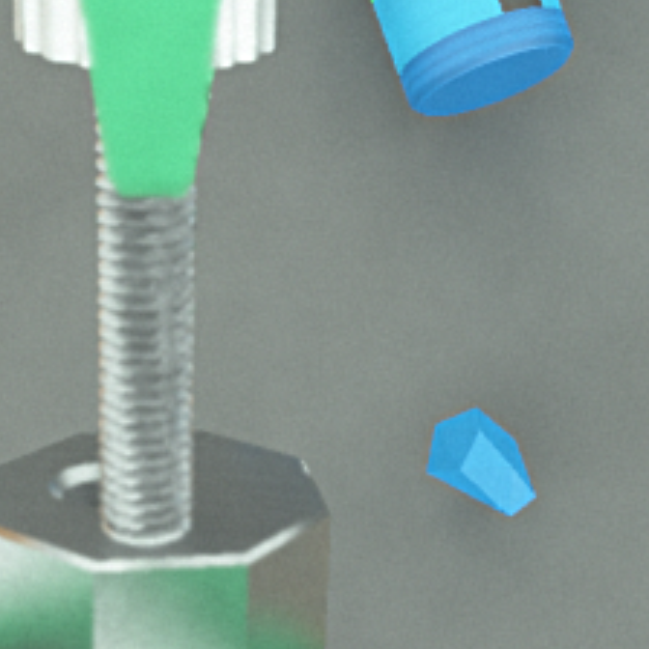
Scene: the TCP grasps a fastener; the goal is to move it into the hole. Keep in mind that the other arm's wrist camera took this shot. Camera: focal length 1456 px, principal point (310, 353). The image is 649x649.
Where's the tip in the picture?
(146, 524)
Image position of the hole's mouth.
(106, 484)
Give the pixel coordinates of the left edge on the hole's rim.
(61, 484)
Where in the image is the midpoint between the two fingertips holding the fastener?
(164, 161)
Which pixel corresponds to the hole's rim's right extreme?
(151, 484)
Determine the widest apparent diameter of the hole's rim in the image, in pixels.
90 px
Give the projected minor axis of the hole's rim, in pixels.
35 px
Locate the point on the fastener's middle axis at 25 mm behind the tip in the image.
(146, 254)
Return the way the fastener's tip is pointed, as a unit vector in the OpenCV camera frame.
[-0.05, 0.91, 0.42]
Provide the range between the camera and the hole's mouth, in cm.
13.8 cm
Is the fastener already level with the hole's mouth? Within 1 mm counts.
yes
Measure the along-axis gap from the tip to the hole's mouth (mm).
0.6 mm
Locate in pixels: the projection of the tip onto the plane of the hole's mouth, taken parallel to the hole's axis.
(146, 530)
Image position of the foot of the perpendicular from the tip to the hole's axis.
(106, 478)
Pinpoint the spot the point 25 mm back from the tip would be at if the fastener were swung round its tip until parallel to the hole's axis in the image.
(147, 243)
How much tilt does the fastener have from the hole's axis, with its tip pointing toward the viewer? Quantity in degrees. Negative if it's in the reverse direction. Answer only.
-7.4
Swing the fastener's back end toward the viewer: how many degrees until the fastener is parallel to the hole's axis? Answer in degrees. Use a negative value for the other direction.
-7.4
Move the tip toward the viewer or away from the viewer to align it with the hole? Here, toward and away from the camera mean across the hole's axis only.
away
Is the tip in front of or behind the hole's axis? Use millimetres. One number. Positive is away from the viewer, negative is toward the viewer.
-10.4
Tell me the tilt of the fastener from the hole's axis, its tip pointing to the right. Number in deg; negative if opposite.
0.4
